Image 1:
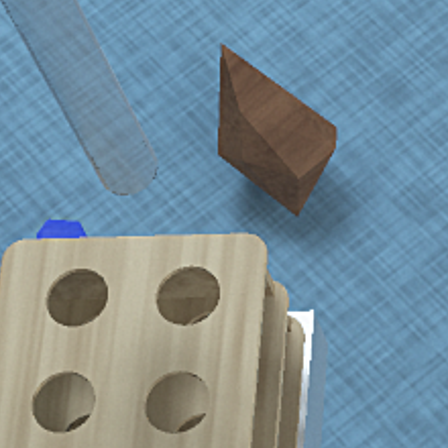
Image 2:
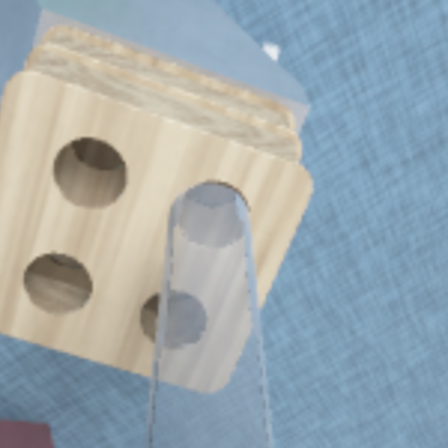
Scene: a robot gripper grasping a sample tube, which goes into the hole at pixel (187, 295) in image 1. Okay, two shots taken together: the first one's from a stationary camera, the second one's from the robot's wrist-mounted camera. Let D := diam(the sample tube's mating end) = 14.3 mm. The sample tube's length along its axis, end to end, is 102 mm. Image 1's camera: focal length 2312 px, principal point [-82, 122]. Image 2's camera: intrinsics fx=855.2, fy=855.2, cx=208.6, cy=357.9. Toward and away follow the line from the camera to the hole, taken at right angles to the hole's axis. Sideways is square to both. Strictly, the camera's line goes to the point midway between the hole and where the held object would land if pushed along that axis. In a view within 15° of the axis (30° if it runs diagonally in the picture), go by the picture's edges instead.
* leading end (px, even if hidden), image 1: [129, 170]
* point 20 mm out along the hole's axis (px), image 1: [167, 257]
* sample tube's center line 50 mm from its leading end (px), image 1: [69, 57]
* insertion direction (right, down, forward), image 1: [0.33, 0.51, 0.79]
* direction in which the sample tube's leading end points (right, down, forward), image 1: [0.33, 0.51, 0.79]
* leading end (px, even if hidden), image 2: [208, 220]
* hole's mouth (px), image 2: [213, 215]
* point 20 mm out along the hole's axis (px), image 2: [214, 254]
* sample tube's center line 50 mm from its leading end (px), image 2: [208, 377]
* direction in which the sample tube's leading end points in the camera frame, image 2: [0.00, -0.53, 0.85]
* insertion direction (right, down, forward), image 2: [0.00, -0.53, 0.85]
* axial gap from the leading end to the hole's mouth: 37.9 mm
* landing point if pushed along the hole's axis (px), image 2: [208, 149]
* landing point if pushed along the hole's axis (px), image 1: [169, 246]
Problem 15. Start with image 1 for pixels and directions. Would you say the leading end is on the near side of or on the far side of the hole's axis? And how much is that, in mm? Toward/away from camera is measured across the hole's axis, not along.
far side, 15.0 mm
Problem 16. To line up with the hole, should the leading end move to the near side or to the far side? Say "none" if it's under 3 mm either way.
near side
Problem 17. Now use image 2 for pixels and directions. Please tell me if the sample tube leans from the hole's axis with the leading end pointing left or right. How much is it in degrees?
0.0°
